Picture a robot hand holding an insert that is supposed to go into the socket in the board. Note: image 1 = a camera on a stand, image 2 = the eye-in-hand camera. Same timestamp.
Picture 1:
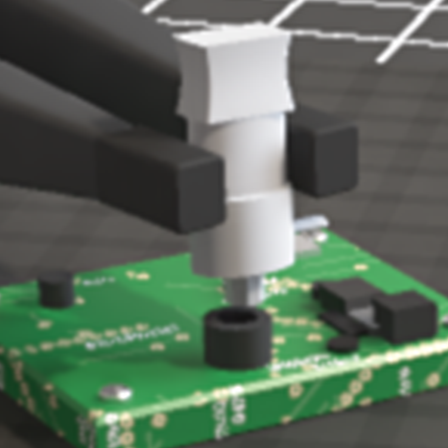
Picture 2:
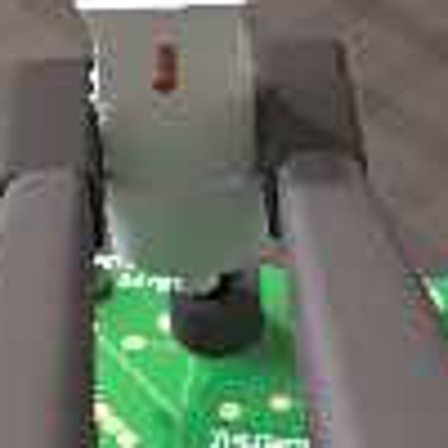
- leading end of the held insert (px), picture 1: (244, 301)
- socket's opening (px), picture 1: (237, 317)
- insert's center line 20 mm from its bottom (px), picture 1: (238, 165)
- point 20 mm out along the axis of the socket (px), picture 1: (232, 183)
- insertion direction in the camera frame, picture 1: [-0.06, 0.90, 0.42]
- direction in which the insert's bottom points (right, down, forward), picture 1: [-0.04, 0.92, 0.38]
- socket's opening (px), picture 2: (214, 280)
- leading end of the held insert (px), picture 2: (194, 275)
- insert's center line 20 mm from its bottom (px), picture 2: (179, 133)
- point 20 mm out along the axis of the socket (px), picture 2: (205, 133)
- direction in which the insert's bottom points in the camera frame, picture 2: [0.13, 0.75, 0.65]
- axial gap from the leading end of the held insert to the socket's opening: 2 mm
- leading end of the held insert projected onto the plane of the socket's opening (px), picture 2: (195, 287)
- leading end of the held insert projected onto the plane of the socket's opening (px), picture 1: (245, 312)

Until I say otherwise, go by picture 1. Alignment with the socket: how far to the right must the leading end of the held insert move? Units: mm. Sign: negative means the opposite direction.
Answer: -1

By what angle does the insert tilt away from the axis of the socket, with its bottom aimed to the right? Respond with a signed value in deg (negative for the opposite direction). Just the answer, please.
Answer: 1
